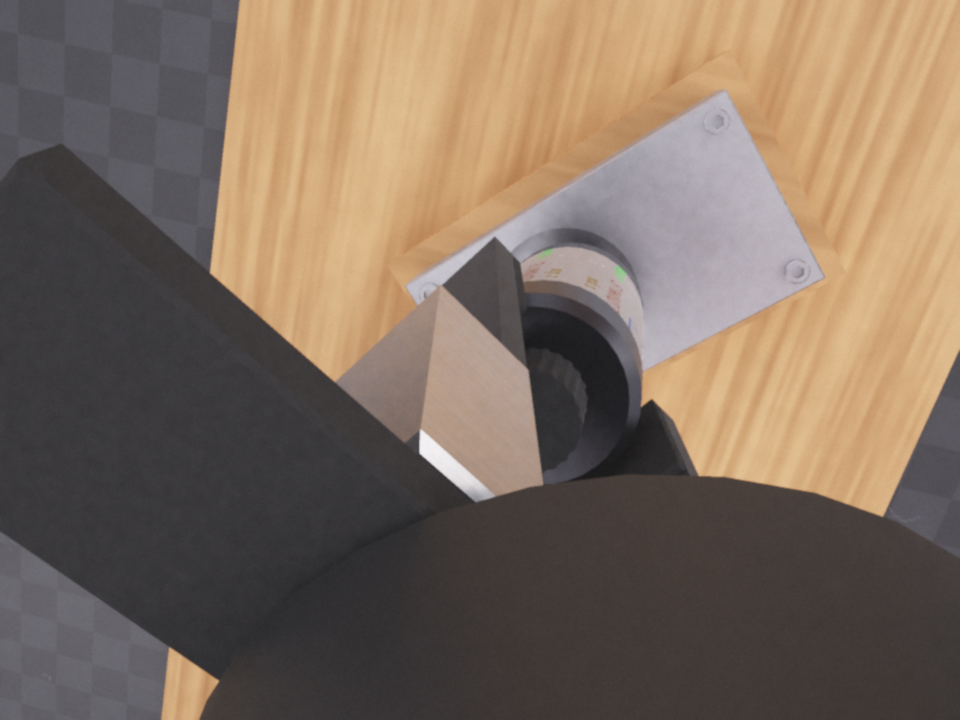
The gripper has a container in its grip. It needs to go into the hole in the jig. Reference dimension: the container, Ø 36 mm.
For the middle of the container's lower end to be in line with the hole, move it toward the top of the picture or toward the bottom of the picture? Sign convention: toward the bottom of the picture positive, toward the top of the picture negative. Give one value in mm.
0.8
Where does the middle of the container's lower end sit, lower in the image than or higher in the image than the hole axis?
higher
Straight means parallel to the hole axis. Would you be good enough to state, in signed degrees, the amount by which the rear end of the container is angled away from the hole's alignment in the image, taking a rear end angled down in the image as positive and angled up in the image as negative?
-2°
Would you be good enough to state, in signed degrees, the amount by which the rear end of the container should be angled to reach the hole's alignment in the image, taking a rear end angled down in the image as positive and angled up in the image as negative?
+2°
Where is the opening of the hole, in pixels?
[565, 301]
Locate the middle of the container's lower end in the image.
[571, 312]
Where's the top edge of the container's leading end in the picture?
[574, 249]
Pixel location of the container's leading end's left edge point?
[509, 309]
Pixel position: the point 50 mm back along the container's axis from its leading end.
[548, 366]
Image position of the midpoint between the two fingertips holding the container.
[542, 371]
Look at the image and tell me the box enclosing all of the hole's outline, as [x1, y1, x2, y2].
[492, 228, 639, 370]
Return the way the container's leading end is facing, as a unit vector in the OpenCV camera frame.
[0.20, -0.27, 0.94]
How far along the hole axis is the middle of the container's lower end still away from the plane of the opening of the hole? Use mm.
Hard to tell from nearly end-on: roughly 8 to 30 mm. A side view would help.
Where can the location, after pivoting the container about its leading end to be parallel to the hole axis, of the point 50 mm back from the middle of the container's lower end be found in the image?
[559, 377]
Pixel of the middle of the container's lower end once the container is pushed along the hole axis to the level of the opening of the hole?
[574, 299]
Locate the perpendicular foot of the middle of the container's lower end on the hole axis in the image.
[562, 315]
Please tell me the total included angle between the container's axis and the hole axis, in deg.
3°
